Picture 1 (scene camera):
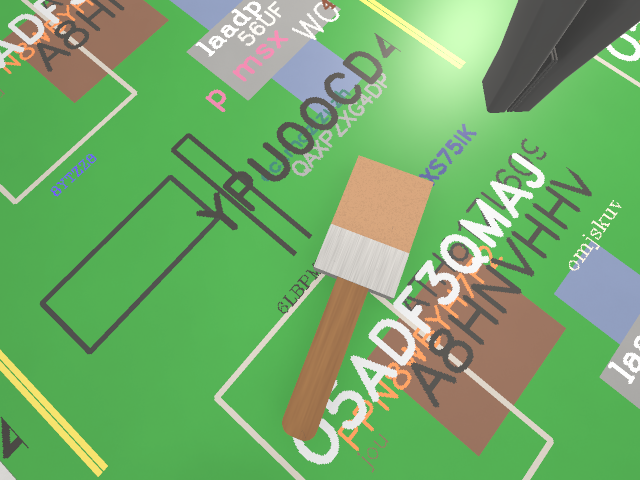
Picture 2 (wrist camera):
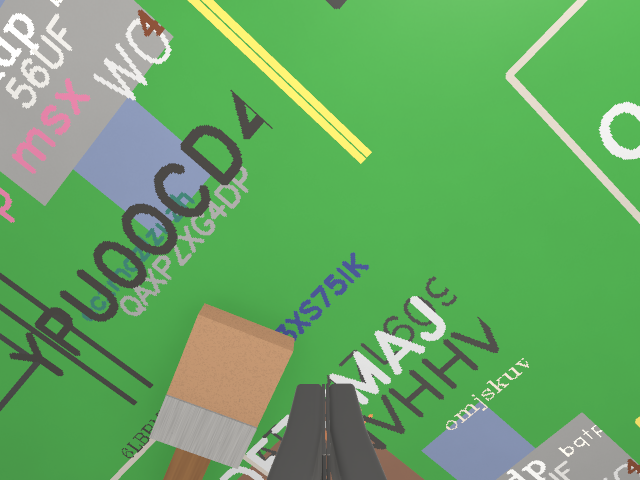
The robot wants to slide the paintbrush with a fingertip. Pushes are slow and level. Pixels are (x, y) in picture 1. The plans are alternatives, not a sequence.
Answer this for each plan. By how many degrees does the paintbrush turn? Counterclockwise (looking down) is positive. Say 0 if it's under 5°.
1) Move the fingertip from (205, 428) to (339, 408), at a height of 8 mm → 20
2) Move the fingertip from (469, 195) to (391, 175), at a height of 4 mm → 18
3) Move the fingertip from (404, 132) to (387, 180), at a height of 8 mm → 0
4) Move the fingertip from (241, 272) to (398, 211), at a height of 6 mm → -25
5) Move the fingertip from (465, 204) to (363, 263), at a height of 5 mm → 20
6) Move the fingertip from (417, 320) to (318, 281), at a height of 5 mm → -27
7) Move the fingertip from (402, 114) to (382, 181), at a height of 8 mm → 0
